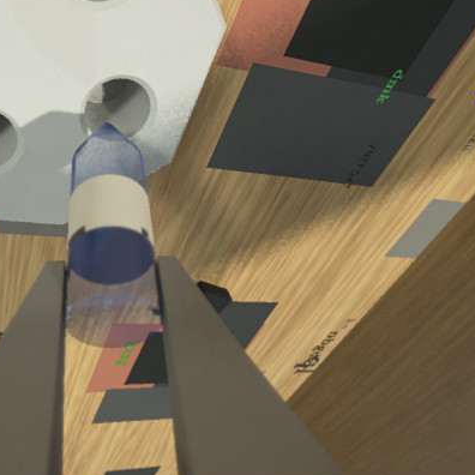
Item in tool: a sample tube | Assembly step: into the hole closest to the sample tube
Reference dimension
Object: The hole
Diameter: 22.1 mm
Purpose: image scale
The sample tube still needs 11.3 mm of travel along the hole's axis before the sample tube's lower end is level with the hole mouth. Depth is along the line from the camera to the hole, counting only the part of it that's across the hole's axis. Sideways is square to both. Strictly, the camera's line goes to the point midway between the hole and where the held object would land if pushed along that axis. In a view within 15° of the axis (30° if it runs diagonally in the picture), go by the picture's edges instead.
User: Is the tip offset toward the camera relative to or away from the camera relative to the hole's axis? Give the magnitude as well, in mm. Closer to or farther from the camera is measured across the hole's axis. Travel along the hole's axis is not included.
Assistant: toward, 3.5 mm
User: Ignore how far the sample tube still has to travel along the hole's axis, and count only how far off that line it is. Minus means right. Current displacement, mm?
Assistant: 5.6 mm
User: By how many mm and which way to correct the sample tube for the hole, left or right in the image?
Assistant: 5.6 mm right
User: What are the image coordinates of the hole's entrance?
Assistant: (119, 113)
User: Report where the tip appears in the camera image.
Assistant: (106, 129)
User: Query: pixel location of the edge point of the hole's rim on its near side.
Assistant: (106, 84)
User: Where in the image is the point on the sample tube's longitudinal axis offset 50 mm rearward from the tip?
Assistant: (110, 251)
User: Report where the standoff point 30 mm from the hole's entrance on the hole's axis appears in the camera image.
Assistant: (142, 164)
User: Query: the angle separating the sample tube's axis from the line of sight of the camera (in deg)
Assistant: 33°
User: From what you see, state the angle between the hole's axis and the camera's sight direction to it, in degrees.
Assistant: 30°
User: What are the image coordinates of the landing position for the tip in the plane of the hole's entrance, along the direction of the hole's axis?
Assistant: (99, 112)
